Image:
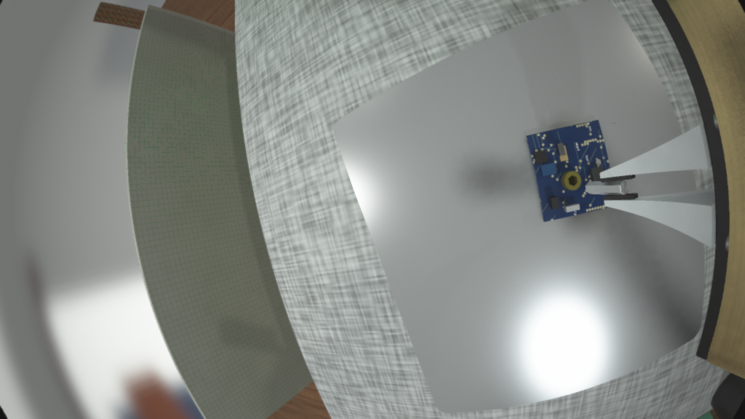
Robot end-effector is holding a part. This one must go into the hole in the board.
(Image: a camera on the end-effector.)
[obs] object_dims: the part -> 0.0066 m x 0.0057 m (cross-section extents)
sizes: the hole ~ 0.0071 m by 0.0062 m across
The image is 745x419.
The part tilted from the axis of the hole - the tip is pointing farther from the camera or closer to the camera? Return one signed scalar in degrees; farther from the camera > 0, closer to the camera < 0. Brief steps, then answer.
Tip at (589, 187)
30 mm back along its center line: (623, 187)
If it were straight, that would be at (610, 190)
The difference has a component of 12.9 px farther from the camera
At about 1.85 px/mm, that's 12.9 / 1.85 = 7.0 mm
Its tail end leans asin(7.0 / 30) = 13° that way, so its tip points closer to the camera
=> -13
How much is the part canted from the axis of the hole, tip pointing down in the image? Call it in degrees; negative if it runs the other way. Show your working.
Tip at (589, 187)
30 mm back along its center line: (623, 187)
If it were straight, that would be at (610, 190)
The difference has a component of 3.1 px up in the image
At about 2.39 px/mm, that's 3.1 / 2.39 = 1.3 mm
Its tail end leans asin(1.3 / 30) = 2° that way, so its tip points down in the image
=> +2
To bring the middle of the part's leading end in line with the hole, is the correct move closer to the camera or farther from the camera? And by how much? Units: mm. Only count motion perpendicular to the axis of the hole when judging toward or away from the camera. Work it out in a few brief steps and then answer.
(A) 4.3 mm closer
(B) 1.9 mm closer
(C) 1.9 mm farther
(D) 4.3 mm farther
Tip at (589, 187), hole at (572, 180)
Gap along the axis ≈ 28.3 mm
Pushed straight in, it lands at (575, 186)
Its miss has a component of 2.6 px farther from the camera
Scale that way ≈ 1.4 px/mm
Offset = 2.6 / 1.4 = 1.9 mm
=> B
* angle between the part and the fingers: 15°
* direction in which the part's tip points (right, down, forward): [0.25, -0.06, 0.97]
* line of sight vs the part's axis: 34°
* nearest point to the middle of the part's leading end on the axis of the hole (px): (586, 180)
